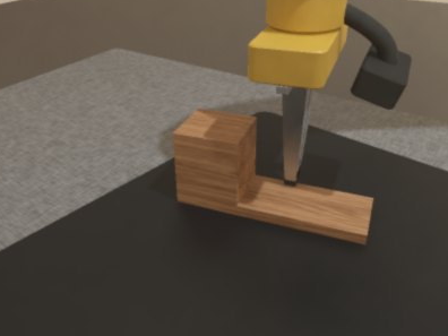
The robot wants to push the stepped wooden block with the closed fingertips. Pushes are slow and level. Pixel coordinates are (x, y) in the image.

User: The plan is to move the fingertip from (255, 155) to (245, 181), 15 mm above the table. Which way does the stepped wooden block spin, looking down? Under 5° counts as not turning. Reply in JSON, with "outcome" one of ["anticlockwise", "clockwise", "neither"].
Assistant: {"outcome": "clockwise"}
